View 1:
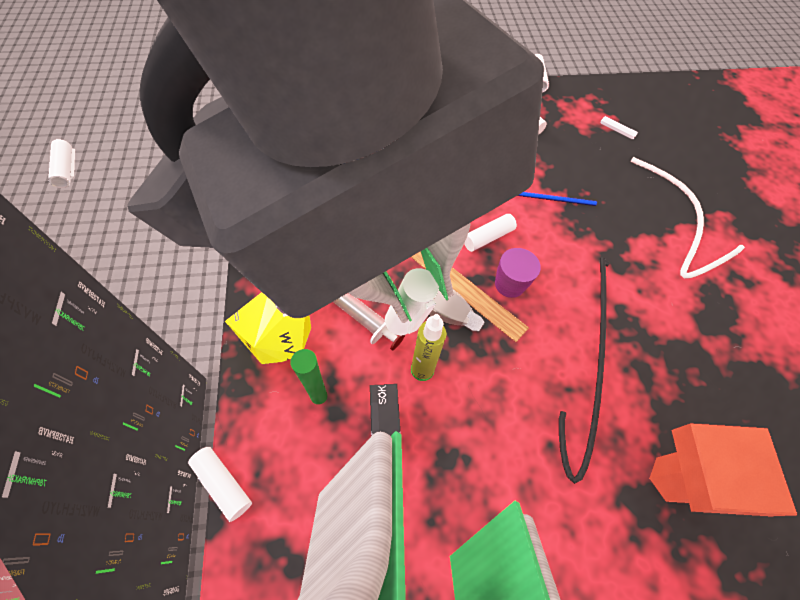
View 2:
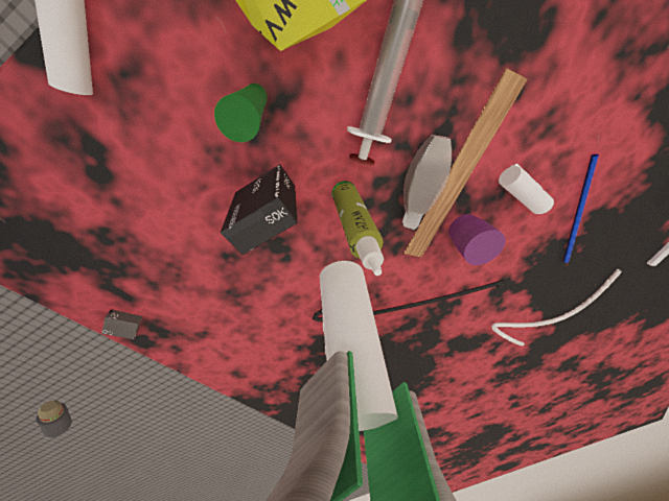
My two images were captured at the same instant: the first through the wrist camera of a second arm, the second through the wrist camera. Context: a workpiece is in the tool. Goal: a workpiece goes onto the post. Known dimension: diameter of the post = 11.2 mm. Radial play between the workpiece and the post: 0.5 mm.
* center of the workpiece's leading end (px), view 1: (399, 321)
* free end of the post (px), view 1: (436, 316)
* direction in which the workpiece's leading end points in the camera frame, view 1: [-0.19, 0.37, 0.91]
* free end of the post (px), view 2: (378, 272)
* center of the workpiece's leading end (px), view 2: (341, 275)
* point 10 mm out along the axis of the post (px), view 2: (384, 287)
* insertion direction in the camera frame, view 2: [-0.15, -0.58, 0.80]
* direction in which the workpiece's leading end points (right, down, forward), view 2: [-0.12, -0.72, 0.68]
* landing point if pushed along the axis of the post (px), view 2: (334, 248)
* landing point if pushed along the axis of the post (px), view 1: (398, 334)
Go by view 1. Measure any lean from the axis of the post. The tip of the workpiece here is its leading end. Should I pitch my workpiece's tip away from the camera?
No.
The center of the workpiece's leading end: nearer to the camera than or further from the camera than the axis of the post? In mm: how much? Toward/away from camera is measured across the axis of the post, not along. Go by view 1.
15.4 mm nearer
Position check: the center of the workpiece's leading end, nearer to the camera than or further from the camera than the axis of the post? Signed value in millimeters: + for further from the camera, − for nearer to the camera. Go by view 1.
-15.4
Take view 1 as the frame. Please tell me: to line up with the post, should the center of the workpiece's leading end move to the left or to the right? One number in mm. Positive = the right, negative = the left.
19.4
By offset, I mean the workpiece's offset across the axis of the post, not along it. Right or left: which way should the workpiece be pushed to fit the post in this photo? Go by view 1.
It should be pushed to the right.
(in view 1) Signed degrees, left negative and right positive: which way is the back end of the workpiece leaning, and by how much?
+10°
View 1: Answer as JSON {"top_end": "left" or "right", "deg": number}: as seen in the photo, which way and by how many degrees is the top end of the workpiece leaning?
{"top_end": "right", "deg": 10}
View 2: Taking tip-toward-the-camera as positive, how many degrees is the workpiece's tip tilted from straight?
9 degrees
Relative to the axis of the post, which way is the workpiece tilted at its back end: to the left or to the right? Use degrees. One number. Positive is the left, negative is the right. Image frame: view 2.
5
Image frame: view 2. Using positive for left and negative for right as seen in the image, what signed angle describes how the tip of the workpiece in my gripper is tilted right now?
-5°
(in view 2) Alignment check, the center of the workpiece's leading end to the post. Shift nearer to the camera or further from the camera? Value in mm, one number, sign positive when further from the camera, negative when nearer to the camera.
20.3
